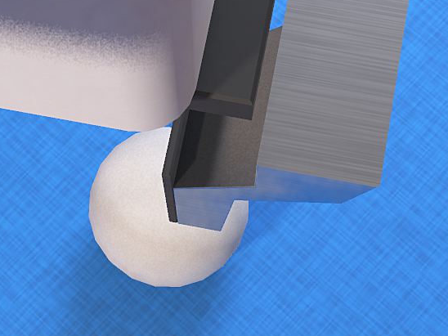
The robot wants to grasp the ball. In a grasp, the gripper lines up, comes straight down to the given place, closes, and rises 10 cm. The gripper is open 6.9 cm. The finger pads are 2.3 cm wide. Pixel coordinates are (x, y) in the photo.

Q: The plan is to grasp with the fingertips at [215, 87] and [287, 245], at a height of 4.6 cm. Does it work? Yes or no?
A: No
